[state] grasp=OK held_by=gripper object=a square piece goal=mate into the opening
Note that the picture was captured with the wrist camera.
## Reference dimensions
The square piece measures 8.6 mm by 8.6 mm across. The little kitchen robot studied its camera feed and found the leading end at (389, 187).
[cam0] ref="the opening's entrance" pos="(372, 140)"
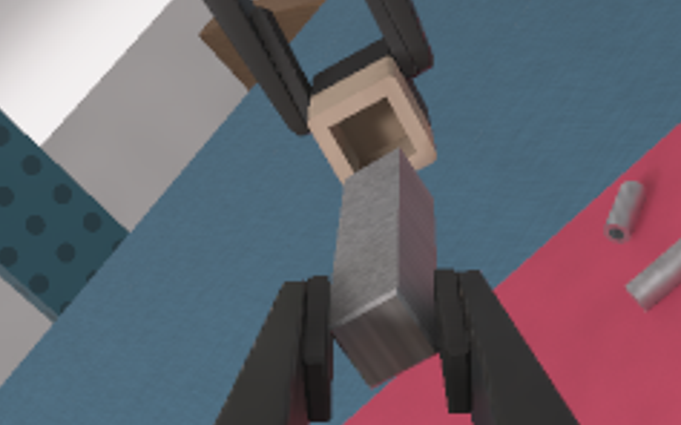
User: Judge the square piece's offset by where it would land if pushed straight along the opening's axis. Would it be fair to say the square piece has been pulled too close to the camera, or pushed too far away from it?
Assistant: pushed
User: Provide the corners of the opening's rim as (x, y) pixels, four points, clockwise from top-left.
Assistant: (327, 127), (386, 96), (417, 152), (359, 182)
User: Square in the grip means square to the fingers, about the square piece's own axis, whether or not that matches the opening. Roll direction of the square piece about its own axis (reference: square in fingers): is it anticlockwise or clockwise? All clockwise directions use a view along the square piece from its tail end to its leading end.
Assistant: anticlockwise
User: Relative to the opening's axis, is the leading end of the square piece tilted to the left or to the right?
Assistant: right
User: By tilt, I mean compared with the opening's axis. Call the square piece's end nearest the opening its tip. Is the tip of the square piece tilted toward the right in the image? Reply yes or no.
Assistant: yes
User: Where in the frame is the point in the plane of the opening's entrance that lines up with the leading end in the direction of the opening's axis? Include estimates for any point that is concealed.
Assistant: (387, 161)
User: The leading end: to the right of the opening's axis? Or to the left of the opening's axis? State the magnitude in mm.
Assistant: 1.8 mm right
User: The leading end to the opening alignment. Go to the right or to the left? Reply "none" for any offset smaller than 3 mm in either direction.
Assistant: none
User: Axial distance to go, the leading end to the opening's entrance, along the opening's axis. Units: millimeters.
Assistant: 11.2 mm
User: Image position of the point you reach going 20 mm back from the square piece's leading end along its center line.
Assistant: (387, 247)
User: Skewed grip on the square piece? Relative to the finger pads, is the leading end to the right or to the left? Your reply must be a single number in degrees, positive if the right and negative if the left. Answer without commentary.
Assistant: 2.5
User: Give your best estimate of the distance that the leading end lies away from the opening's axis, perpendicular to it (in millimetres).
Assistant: 3.7
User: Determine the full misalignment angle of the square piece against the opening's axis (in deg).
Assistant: 2.7
